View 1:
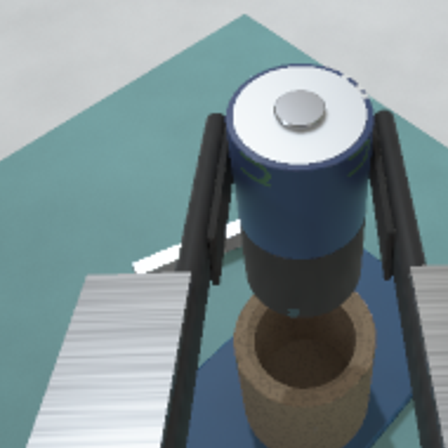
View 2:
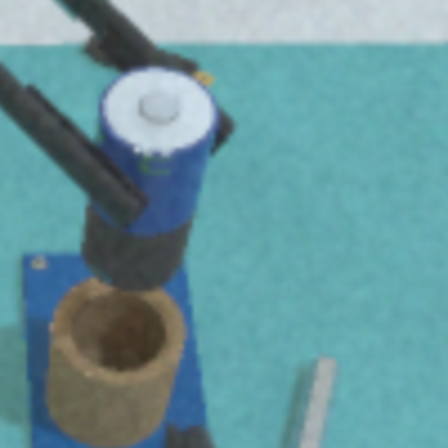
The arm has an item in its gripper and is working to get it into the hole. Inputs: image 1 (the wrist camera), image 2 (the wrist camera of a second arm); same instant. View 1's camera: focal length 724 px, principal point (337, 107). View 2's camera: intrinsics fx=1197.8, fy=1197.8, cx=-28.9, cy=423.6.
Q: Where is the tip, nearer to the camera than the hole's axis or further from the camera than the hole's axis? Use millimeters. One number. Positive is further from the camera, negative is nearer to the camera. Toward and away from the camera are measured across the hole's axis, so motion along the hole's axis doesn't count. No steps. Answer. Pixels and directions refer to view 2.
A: 0
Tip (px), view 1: (303, 265)
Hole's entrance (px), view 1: (305, 334)
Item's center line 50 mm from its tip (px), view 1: (300, 112)
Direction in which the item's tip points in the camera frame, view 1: [-0.02, 0.69, 0.72]
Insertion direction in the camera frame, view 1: [-0.02, 0.69, 0.72]
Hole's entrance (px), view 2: (119, 326)
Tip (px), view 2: (132, 251)
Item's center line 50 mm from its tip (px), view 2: (158, 109)
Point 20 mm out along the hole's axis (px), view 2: (126, 283)
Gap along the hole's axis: 34 mm
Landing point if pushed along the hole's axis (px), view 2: (119, 326)
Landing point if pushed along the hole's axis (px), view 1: (305, 334)
